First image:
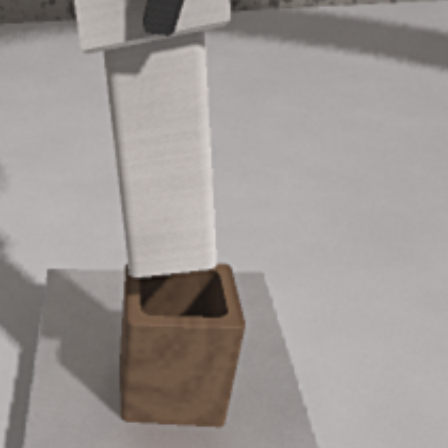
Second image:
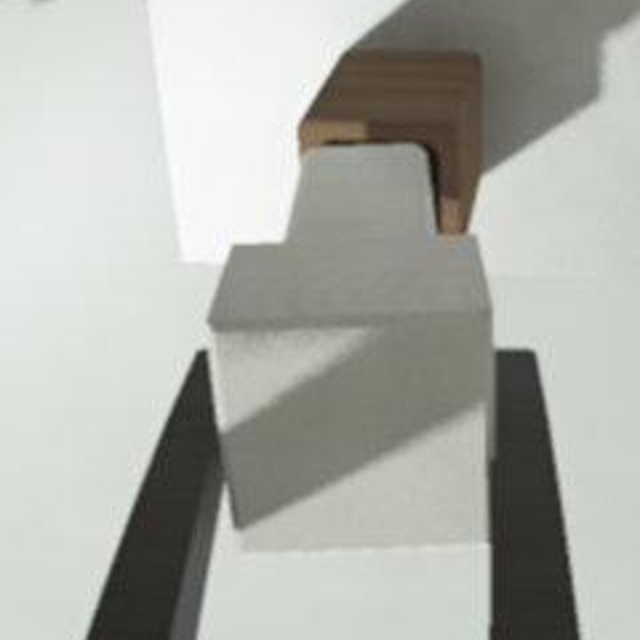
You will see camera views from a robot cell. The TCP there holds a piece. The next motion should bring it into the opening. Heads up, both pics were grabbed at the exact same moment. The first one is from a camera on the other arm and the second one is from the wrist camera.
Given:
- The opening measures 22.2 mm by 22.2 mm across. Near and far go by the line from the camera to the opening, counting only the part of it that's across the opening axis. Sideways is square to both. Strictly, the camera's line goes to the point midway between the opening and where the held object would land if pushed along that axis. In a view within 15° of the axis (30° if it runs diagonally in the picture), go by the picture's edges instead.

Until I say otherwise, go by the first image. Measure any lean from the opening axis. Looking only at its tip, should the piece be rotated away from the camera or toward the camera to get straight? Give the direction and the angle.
Away from the camera, 9.4°
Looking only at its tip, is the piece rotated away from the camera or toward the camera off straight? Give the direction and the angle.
Toward the camera, 9.4°
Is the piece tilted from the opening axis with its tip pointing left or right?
right
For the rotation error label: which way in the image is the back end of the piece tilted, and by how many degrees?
Left, 10.0°
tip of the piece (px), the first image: (170, 256)
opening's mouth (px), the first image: (181, 291)
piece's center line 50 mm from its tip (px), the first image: (152, 55)
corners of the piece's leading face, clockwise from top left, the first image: (128, 247), (207, 237), (218, 268), (129, 278)
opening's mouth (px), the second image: (379, 196)
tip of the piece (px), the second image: (365, 205)
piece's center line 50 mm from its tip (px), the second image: (360, 330)
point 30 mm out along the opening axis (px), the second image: (345, 283)
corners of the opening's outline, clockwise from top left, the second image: (315, 138), (439, 142), (441, 252), (324, 247)
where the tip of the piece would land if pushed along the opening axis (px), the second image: (377, 176)
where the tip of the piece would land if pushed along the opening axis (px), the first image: (166, 291)
